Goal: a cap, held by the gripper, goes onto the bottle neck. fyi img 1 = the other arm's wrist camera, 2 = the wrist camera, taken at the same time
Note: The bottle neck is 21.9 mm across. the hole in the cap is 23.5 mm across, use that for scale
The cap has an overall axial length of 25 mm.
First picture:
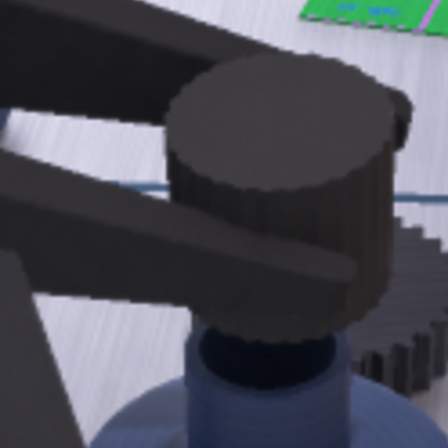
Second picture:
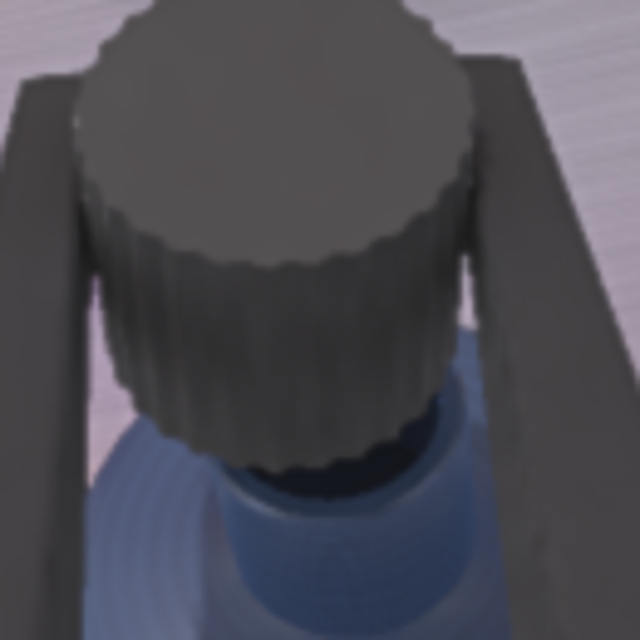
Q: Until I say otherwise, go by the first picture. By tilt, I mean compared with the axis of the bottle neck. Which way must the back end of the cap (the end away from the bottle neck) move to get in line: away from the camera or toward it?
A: Away from the camera
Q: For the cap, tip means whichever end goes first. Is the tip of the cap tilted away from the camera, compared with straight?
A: Yes
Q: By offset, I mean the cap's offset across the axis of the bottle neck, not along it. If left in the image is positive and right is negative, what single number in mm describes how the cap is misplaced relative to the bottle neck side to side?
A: -1.9 mm
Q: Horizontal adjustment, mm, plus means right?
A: -1.9 mm
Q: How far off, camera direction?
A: 2.4 mm too far from the camera.
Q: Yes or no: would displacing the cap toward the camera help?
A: Yes
